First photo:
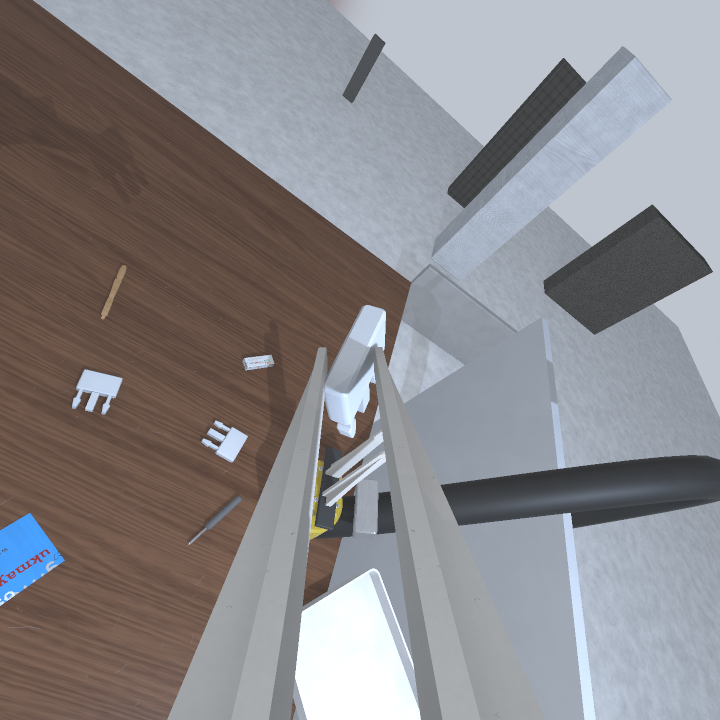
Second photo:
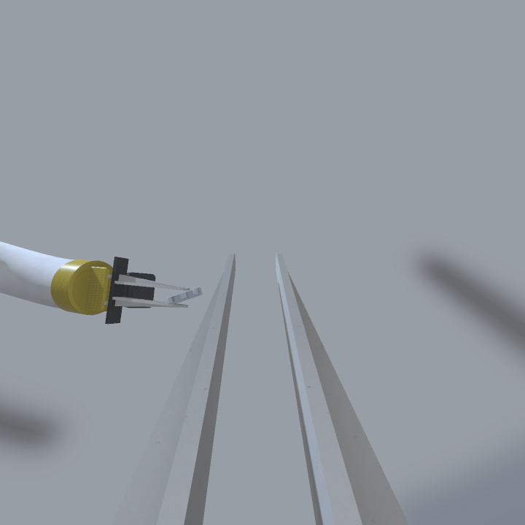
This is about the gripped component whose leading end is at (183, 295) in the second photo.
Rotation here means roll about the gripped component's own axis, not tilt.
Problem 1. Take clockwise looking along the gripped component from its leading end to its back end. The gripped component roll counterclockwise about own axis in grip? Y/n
Yes

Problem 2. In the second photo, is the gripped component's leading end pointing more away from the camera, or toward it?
Toward

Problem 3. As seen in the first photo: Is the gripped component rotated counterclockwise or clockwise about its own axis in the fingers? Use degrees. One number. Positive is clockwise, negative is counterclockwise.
23

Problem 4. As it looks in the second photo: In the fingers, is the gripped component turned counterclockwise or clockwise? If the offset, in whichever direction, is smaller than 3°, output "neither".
Counterclockwise

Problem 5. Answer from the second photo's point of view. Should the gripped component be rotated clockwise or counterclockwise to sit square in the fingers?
Clockwise
